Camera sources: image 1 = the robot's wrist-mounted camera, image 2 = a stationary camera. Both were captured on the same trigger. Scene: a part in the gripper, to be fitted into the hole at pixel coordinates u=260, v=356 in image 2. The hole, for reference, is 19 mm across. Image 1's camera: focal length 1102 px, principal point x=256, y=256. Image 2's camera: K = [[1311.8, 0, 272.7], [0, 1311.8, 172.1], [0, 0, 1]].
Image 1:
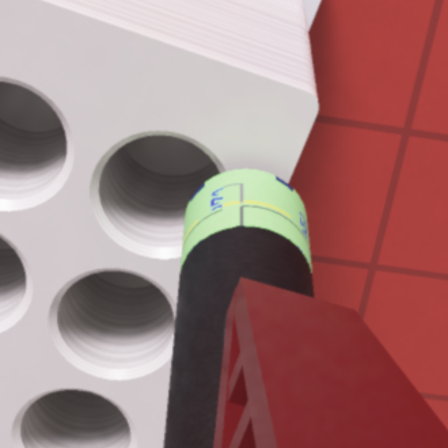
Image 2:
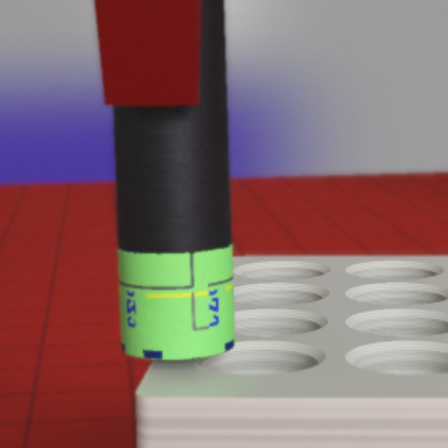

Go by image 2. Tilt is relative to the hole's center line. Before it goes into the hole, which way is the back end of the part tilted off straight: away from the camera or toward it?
The back end is tilted 1.6° away from the camera.
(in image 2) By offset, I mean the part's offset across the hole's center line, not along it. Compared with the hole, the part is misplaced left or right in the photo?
Left
